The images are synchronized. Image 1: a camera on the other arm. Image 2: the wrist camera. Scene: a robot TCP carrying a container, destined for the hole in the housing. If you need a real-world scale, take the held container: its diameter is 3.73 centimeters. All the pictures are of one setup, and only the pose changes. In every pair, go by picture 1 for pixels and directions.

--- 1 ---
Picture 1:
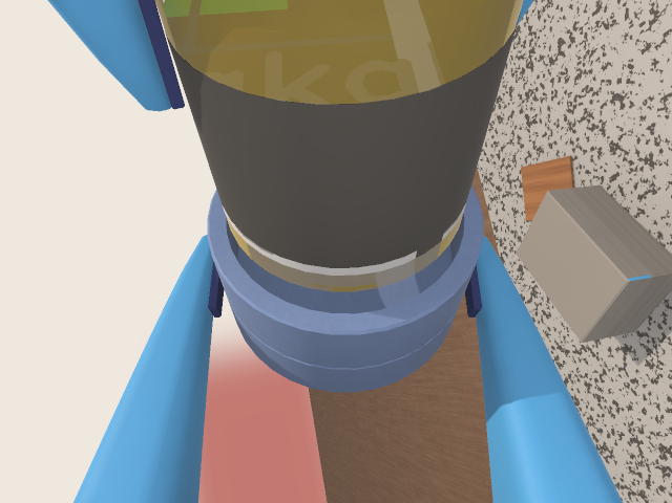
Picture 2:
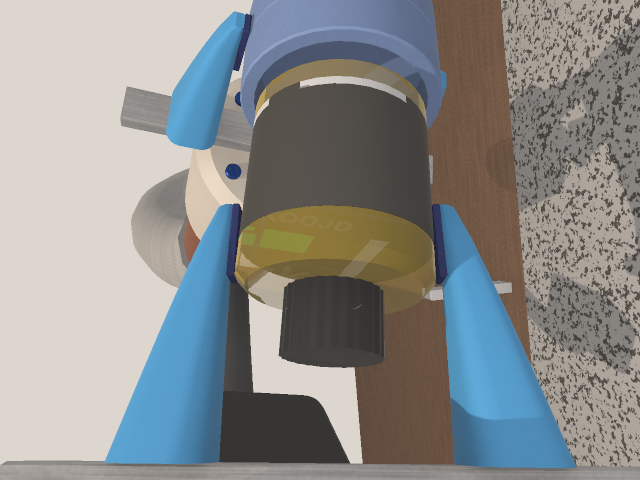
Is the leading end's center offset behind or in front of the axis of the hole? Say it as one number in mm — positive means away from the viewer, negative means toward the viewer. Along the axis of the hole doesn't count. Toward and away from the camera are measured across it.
0
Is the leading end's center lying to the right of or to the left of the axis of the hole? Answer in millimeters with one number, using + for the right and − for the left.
0
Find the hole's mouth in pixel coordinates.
x=344, y=209
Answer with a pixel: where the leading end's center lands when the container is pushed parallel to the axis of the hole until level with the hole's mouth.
x=344, y=207
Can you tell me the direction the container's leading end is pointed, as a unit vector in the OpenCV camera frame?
[0.03, 0.58, 0.81]

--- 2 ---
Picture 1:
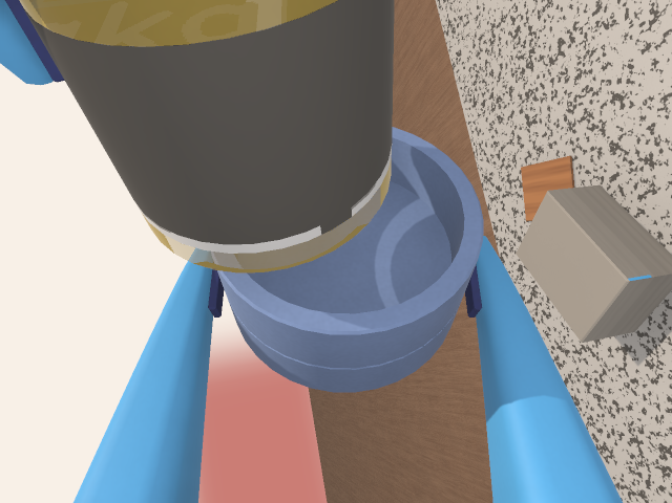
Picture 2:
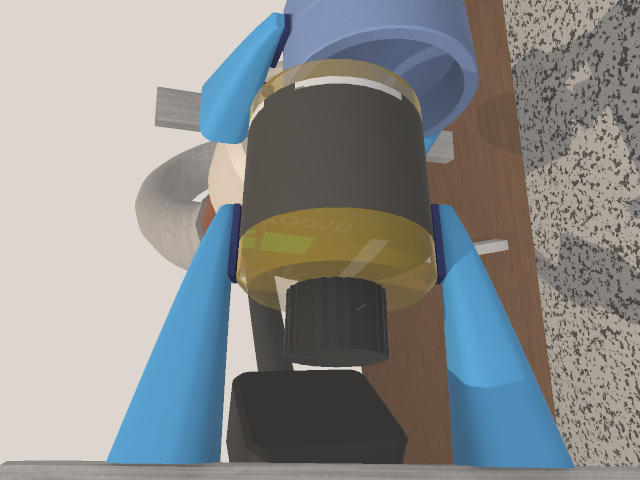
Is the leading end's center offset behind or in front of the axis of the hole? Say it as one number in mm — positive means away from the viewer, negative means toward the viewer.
1
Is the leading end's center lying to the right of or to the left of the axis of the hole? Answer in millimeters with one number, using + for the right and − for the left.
-12
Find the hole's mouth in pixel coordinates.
x=344, y=209
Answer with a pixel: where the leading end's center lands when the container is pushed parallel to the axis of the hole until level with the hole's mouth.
x=273, y=208
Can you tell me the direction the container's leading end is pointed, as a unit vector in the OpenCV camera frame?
[0.08, 0.61, 0.79]

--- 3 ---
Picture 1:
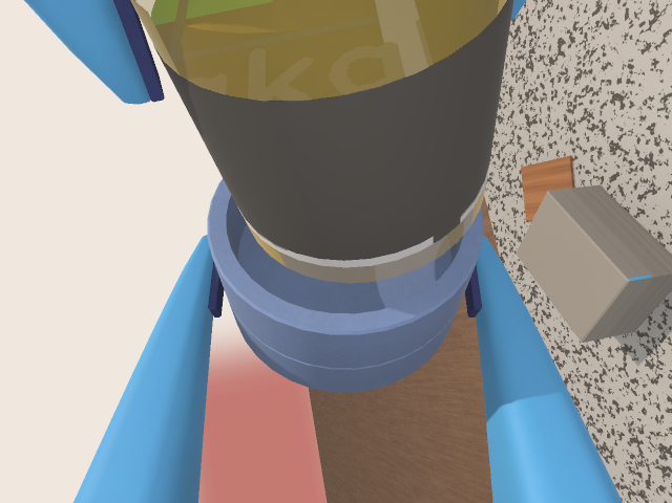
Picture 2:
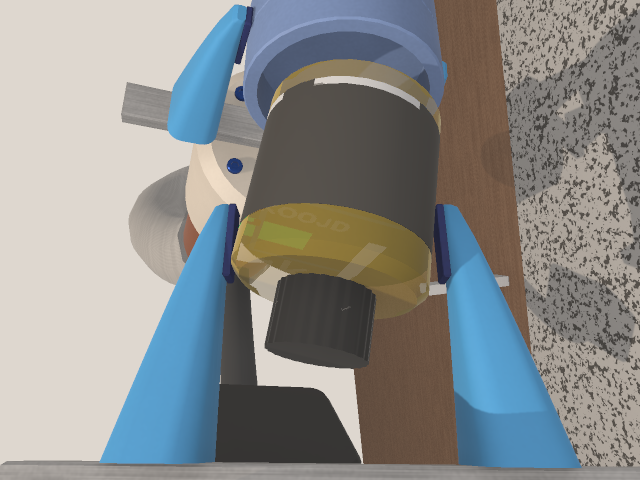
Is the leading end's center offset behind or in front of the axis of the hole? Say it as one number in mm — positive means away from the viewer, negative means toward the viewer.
1
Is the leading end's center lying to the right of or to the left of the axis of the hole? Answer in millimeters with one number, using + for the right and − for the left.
3
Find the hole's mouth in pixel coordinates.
x=344, y=209
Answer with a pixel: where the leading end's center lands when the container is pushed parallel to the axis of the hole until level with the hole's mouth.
x=360, y=204
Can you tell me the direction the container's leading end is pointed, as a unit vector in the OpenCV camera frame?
[0.16, 0.54, 0.83]

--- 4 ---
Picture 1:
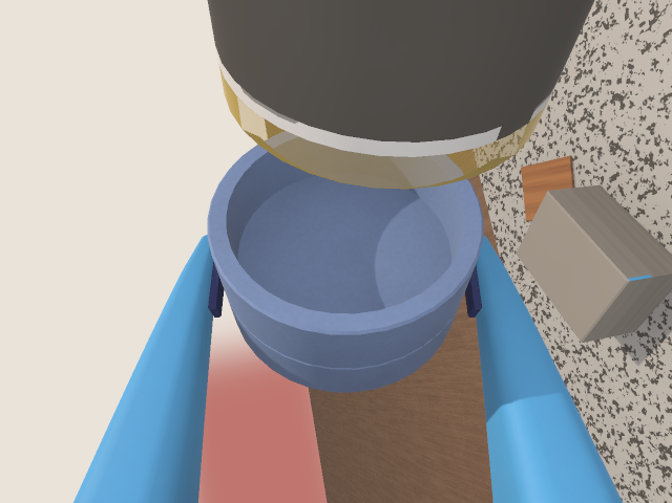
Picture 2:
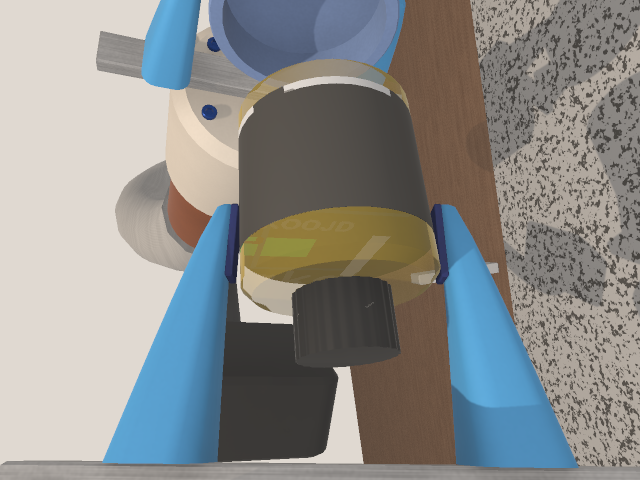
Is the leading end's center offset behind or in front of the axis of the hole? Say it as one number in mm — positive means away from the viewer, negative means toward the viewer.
-1
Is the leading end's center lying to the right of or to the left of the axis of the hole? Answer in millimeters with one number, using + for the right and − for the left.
4
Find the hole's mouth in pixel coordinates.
x=344, y=209
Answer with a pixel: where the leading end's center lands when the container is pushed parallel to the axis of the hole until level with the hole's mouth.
x=370, y=216
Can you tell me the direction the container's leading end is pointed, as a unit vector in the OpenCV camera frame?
[-0.03, 0.59, 0.81]
